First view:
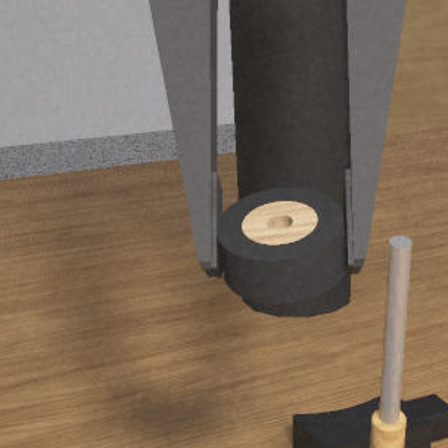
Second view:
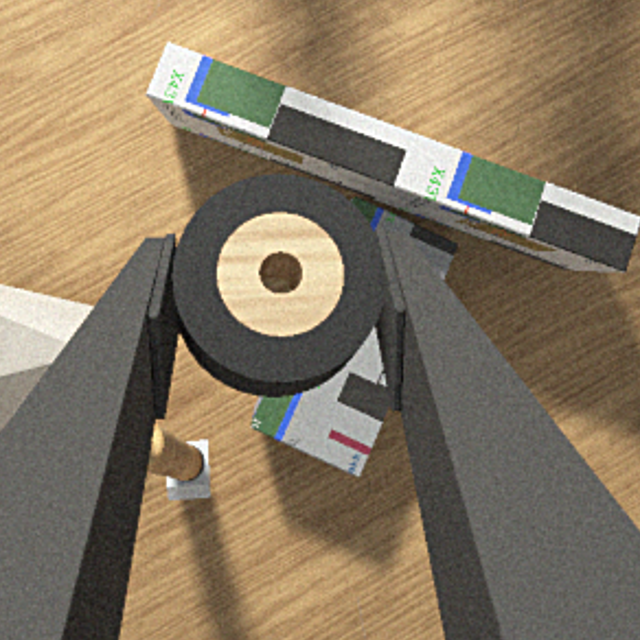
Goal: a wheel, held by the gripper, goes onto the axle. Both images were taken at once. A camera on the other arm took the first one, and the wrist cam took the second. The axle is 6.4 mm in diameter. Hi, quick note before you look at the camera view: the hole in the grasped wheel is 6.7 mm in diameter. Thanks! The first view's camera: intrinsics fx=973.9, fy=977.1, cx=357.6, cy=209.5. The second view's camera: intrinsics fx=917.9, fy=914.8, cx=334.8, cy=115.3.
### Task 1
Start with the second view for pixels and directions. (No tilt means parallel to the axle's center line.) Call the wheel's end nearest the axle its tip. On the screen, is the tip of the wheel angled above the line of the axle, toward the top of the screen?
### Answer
No

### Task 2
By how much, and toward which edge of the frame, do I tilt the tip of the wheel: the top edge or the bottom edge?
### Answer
3° toward the top edge

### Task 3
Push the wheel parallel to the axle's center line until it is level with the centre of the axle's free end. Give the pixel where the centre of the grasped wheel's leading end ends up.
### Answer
(274, 301)

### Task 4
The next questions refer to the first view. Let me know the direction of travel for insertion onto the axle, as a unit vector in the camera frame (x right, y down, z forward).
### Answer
[-0.03, 0.86, 0.51]

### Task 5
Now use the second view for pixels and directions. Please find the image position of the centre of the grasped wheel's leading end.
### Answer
(273, 297)

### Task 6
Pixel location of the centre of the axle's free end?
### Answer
(74, 417)

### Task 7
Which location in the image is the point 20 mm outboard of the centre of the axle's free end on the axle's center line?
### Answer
(42, 404)

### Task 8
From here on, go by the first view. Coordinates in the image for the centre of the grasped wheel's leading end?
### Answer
(285, 267)

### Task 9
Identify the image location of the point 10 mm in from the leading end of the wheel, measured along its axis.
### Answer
(281, 236)

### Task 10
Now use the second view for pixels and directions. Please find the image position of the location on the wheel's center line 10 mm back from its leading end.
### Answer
(278, 280)

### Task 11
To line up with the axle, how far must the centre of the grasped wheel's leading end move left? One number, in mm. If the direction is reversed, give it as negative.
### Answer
32

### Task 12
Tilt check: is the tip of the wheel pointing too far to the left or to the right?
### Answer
left

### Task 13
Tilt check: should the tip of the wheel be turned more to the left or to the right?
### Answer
right

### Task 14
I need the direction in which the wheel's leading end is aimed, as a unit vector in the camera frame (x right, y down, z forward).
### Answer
[-0.14, 0.44, 0.89]

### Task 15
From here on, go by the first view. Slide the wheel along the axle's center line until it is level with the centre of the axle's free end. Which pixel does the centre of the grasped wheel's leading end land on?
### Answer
(285, 278)

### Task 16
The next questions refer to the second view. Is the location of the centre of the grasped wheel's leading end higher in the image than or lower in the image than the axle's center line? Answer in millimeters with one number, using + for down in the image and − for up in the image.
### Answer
-19

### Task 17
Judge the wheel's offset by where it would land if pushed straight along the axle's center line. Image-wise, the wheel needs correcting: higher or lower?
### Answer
Lower

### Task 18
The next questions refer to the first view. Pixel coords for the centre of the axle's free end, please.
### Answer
(400, 241)

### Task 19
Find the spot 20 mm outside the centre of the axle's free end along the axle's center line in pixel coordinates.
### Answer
(404, 179)

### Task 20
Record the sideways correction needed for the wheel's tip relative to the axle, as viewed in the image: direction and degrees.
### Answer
Left, 6°

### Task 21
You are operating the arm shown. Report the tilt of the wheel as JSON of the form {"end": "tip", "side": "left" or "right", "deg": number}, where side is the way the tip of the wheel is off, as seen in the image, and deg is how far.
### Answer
{"end": "tip", "side": "right", "deg": 6}
